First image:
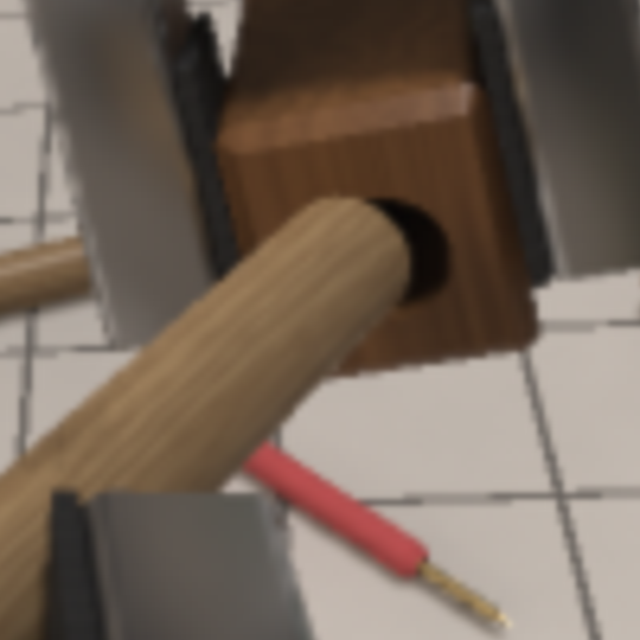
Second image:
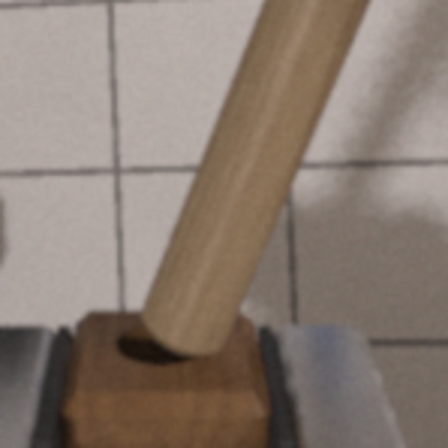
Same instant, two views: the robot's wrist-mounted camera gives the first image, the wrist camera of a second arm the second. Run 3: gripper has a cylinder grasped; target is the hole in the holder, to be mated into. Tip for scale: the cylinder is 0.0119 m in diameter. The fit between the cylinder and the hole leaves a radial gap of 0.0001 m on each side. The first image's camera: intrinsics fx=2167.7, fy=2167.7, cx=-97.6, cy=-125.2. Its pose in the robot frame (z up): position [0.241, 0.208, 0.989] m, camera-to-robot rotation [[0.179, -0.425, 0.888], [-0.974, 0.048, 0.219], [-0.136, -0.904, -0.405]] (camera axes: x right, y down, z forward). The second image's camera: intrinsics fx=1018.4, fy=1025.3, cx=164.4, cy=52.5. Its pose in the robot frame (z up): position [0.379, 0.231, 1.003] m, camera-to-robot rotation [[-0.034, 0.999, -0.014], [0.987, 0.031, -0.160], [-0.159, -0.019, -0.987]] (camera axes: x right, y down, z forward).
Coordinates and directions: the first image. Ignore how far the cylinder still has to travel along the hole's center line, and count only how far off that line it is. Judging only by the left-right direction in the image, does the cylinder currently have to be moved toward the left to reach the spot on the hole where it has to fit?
No
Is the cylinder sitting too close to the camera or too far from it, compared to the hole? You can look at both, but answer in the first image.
Too close
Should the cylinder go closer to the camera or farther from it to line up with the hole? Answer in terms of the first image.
Farther
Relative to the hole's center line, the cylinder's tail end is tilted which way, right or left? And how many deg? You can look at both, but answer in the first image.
Left, 20°
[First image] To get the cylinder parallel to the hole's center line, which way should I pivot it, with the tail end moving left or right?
Right
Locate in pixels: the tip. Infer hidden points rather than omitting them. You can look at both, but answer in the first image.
[354, 252]
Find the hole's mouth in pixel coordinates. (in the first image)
[386, 258]
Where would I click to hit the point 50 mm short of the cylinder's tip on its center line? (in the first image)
[111, 485]
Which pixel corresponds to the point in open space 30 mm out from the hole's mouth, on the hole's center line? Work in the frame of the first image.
[389, 405]
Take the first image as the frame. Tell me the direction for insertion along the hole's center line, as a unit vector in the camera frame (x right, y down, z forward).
[0.20, -0.23, 0.95]
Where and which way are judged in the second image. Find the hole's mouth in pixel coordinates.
[160, 343]
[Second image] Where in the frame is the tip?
[179, 335]
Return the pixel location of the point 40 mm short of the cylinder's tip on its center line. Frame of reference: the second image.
[292, 60]
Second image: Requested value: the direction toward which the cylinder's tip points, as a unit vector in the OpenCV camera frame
[-0.34, 0.90, 0.26]
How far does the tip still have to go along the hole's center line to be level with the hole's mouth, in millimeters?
2.3 mm
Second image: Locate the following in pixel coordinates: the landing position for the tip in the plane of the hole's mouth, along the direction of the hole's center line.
[179, 350]
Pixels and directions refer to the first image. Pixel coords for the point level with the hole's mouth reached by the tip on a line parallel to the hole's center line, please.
[354, 242]
